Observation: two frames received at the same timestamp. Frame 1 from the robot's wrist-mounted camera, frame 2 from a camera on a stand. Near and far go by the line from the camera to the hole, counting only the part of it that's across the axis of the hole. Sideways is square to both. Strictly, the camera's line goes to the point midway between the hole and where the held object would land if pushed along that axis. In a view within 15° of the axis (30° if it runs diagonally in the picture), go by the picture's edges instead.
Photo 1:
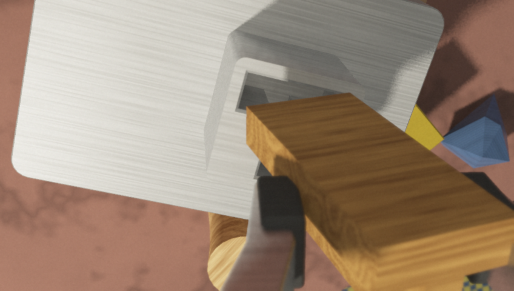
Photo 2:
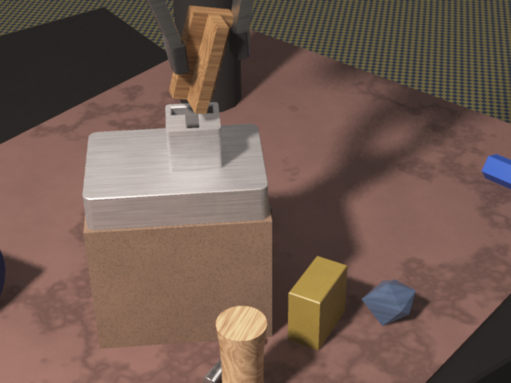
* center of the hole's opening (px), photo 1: (285, 133)
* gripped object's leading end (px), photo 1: (297, 149)
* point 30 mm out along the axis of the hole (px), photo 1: (307, 192)
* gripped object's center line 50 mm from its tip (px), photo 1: (431, 287)
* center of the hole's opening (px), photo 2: (192, 116)
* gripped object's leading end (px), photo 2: (194, 102)
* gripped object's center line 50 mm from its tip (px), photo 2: (214, 22)
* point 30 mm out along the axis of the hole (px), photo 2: (189, 69)
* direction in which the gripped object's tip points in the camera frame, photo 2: [-0.25, 0.81, 0.53]
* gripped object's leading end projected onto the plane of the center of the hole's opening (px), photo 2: (195, 116)
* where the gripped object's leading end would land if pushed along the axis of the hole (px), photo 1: (291, 134)
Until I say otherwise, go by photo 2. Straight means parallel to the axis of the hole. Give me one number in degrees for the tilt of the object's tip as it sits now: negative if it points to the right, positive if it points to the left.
+15°
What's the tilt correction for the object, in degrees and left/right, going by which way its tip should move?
15° right
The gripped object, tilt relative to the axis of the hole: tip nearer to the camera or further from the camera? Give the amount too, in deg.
nearer, 1°
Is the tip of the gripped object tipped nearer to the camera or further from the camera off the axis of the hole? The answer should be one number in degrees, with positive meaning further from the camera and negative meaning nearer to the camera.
-1
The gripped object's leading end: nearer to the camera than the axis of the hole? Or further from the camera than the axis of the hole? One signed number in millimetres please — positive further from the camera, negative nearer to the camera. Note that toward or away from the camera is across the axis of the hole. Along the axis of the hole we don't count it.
0.1
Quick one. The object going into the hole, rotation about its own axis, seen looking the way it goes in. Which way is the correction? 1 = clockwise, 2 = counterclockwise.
1
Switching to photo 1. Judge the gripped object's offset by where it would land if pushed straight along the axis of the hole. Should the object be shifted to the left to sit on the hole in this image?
Yes
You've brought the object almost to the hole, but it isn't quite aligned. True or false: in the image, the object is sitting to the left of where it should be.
False
